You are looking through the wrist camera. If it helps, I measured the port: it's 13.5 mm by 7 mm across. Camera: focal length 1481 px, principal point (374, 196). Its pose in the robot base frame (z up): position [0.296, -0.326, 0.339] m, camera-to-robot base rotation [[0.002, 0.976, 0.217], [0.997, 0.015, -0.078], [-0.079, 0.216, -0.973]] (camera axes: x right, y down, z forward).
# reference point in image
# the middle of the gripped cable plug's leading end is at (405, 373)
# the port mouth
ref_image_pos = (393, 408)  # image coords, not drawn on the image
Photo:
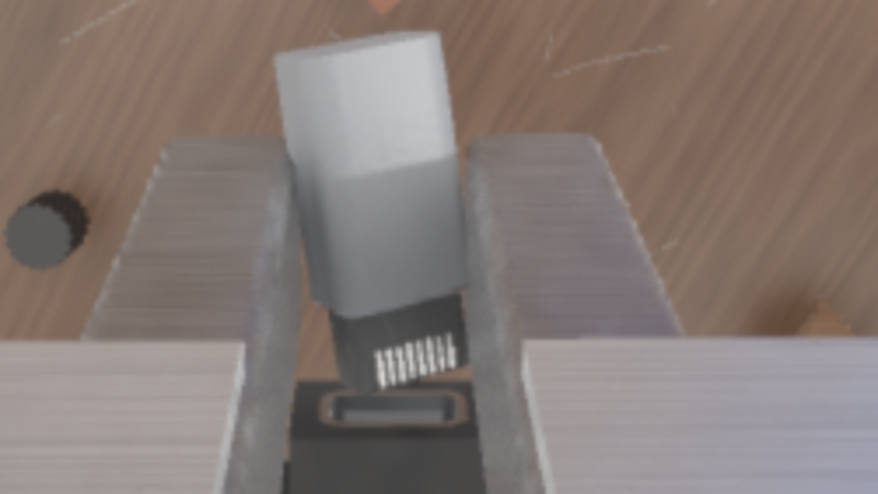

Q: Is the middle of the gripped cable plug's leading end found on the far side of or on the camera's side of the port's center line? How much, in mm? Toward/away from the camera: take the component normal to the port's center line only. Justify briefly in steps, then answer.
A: Tip at (405, 373), port at (393, 408)
Gap along the axis ≈ 5.3 mm
Pushed straight in, it lands at (405, 421)
Its miss has a component of 12.7 px towards the camera
Scale that way ≈ 4.0 px/mm
Offset = 12.7 / 4.0 = 3.2 mm
Answer: Camera's side, 3.2 mm

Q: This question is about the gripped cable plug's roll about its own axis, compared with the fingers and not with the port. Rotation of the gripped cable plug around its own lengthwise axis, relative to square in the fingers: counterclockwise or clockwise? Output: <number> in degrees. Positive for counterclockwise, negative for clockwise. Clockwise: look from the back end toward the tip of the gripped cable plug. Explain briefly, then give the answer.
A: Across its tip, its midline runs from (347, 389) to (460, 357)
Square in the fingers, that would run from (342, 382) to (467, 364)
So it's rolled about 25° counterclockwise
Answer: 25

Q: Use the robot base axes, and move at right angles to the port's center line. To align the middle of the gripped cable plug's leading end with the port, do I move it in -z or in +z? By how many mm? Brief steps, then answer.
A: Move right ≈ -1.2 mm, along [0.00, 1.00, -0.06]
Move away from the camera ≈ 3.2 mm, along [-0.06, -0.06, -1.00]
z: -1.2 × -0.06 + 3.2 × -1.0 = -3.1 mm
Answer: -z, 3.1 mm

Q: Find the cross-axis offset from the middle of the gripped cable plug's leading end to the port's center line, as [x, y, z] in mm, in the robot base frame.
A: [-0.2, -1.4, -3.1]

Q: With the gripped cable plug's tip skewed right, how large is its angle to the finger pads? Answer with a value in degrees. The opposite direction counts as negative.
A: 8

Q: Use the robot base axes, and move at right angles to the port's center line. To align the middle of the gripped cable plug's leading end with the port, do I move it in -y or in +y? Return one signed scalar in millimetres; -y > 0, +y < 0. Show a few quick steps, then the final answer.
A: Move right ≈ -1.2 mm, along [0.00, 1.00, -0.06]
Move away from the camera ≈ 3.2 mm, along [-0.06, -0.06, -1.00]
y: -1.2 × 1.0 + 3.2 × -0.06 = -1.4 mm
Answer: 1.4

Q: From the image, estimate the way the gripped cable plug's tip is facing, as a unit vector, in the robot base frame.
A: [0.99, 0.14, 0.01]

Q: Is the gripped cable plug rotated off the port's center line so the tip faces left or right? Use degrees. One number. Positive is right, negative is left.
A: 8

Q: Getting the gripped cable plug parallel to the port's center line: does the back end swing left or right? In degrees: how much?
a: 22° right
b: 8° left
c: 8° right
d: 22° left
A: c

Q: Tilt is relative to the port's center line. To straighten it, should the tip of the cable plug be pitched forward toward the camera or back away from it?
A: The tip should be pitched back away from the camera.

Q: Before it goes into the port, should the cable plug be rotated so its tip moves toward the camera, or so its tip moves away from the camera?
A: It should be rotated so its tip moves away from the camera.

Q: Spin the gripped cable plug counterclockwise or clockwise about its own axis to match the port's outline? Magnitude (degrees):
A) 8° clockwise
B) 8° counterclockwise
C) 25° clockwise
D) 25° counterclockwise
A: C

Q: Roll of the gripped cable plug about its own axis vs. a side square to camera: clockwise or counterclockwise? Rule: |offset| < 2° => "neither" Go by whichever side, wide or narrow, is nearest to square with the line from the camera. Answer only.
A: Counterclockwise

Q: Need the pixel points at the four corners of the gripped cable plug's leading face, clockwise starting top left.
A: (335, 382), (446, 350), (475, 364), (360, 397)

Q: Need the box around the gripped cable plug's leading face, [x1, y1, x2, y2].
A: [335, 350, 475, 397]

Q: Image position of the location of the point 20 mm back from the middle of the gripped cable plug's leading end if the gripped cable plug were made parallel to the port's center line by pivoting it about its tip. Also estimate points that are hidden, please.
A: (404, 185)
